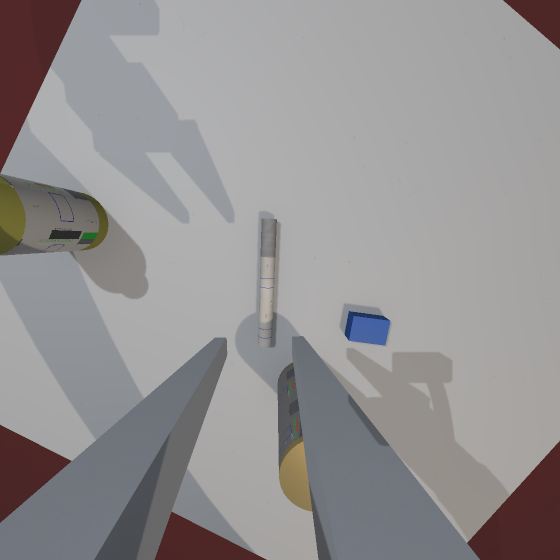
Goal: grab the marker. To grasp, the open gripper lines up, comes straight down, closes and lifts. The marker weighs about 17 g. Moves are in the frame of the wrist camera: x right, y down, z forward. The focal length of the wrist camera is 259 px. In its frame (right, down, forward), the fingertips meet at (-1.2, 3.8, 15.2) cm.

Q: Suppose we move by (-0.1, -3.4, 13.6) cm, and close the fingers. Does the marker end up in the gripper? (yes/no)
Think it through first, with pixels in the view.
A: Open fingertips: (251, 284) and (285, 283)
Their height above the table: 0.7 cm
Way in: clear.
The fingers overlap it by 0.9 cm from their tips.
Width at the pads: 1.6 cm
Once gripped, the pads press on it head-on.
Weight: about 17 g
Center of mass: (267, 283), 0.1 cm horizontally from the middle of where it's gripped
The pads can hold that.
Answer: yes

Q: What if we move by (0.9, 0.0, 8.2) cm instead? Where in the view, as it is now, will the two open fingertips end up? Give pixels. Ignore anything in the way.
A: (255, 322) and (298, 322)

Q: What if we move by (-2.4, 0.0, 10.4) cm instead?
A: (224, 319) and (262, 318)

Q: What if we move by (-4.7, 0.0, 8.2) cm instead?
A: (193, 322) and (235, 322)

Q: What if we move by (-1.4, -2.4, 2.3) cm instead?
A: (213, 301) and (269, 300)

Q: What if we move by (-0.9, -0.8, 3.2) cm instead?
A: (223, 323) and (277, 322)

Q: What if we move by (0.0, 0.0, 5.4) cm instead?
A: (240, 328) and (288, 327)

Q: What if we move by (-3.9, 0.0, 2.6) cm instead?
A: (177, 336) and (233, 335)

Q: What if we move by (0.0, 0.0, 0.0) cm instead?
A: (227, 345) and (292, 344)
